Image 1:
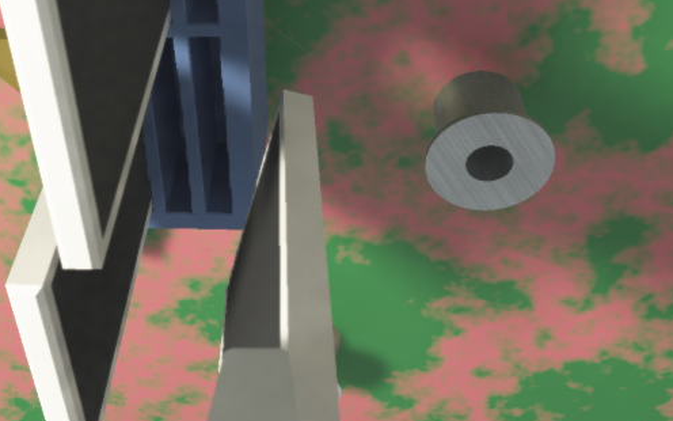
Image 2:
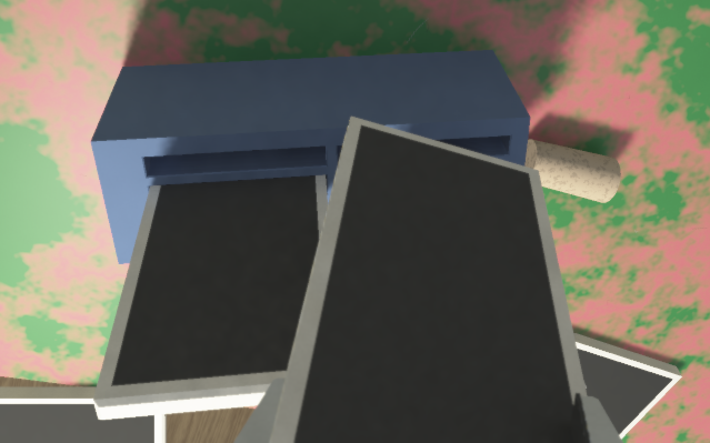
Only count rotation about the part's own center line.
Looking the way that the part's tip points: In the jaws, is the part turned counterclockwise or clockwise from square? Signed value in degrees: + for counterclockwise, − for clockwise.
-16

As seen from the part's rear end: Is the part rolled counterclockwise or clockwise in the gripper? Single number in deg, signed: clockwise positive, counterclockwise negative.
16
